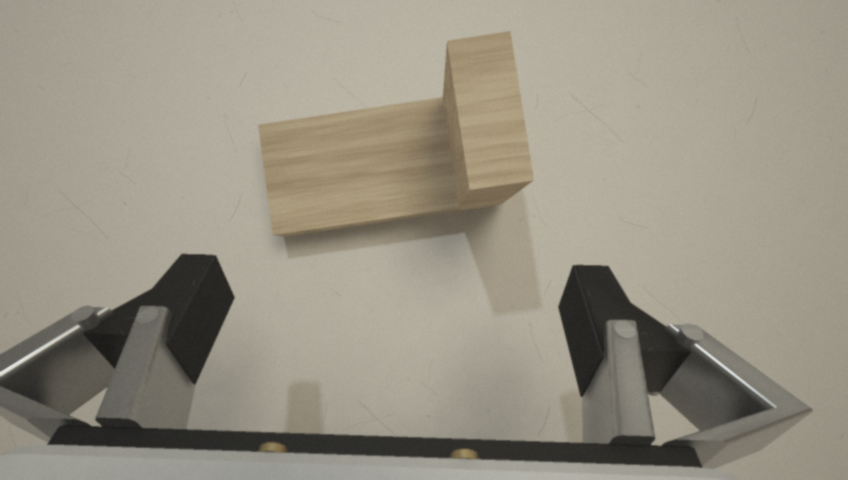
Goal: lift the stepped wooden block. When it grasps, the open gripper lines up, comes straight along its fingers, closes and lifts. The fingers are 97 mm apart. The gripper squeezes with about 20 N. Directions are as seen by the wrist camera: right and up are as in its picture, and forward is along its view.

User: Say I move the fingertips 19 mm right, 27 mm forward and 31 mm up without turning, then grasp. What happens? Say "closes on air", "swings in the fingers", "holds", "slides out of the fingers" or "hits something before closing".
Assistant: holds
